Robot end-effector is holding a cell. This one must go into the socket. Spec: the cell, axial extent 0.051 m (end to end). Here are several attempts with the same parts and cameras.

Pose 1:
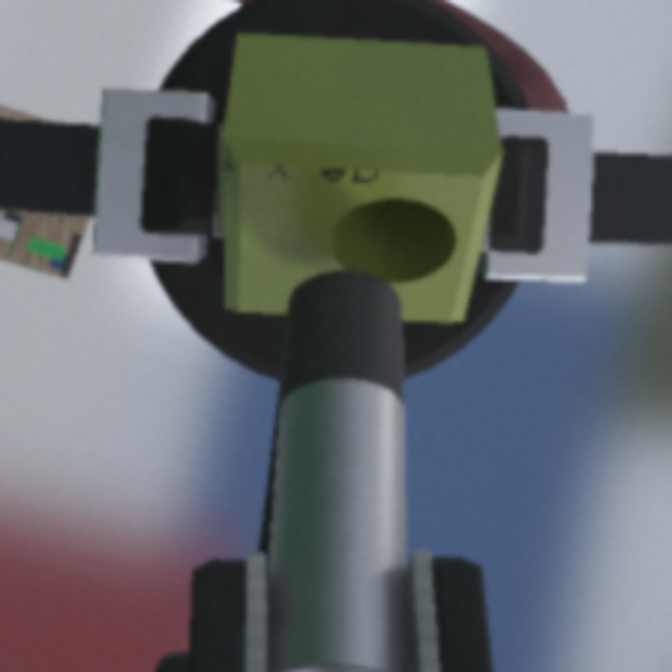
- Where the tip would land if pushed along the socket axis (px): (345, 262)
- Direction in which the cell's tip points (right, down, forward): [0.07, -0.64, 0.77]

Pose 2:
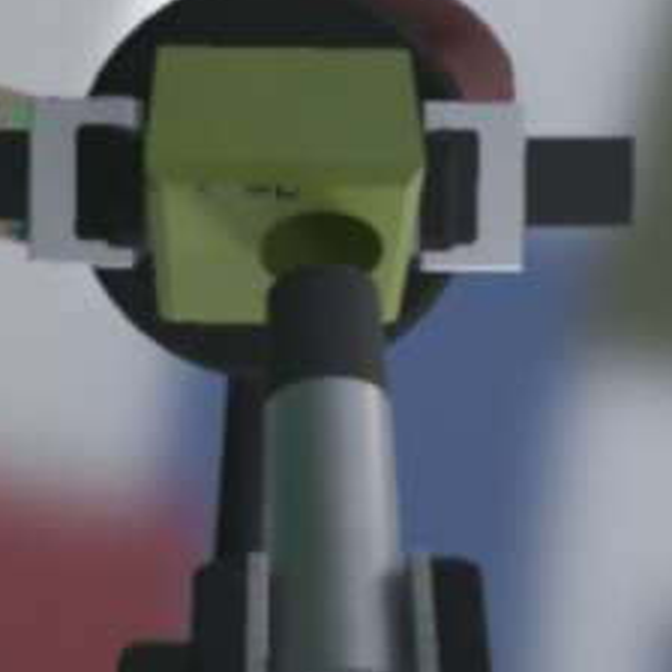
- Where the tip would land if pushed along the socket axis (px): (321, 254)
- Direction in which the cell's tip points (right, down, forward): [0.01, -0.67, 0.74]

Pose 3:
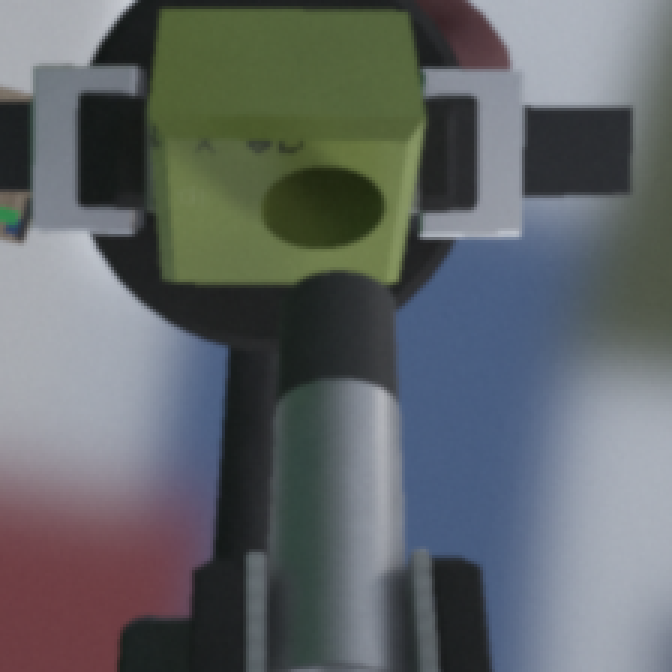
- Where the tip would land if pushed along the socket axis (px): (333, 235)
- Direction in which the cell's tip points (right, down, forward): [0.05, -0.64, 0.77]

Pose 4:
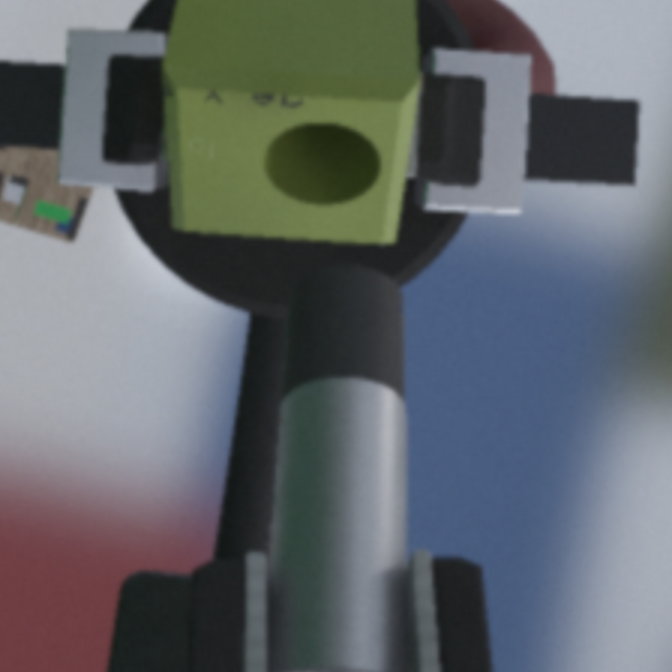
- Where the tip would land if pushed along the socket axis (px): (350, 174)
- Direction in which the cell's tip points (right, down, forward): [0.08, -0.66, 0.75]

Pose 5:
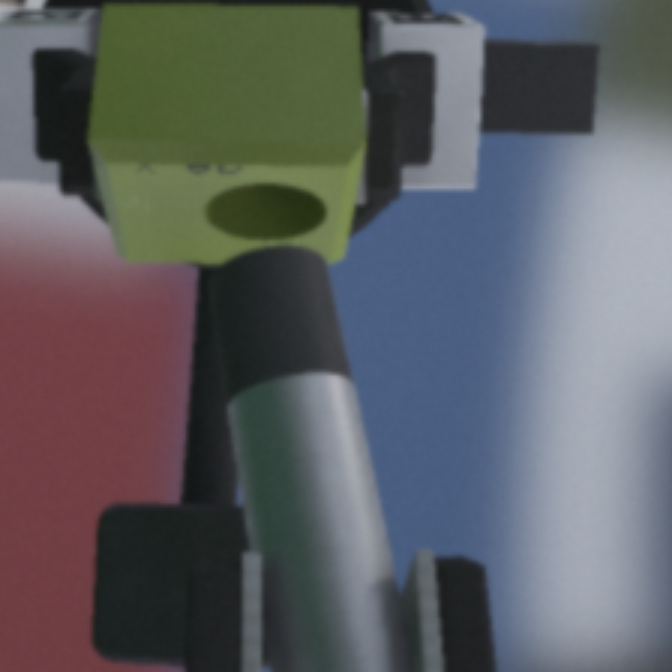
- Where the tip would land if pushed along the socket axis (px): (267, 183)
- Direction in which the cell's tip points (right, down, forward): [-0.15, -0.78, 0.61]

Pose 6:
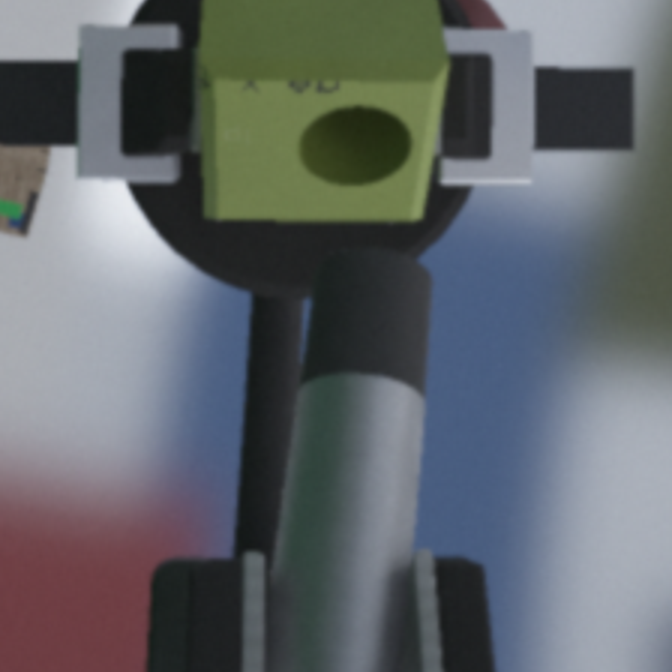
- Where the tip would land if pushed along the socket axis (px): (359, 121)
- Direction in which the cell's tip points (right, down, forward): [0.15, -0.76, 0.64]
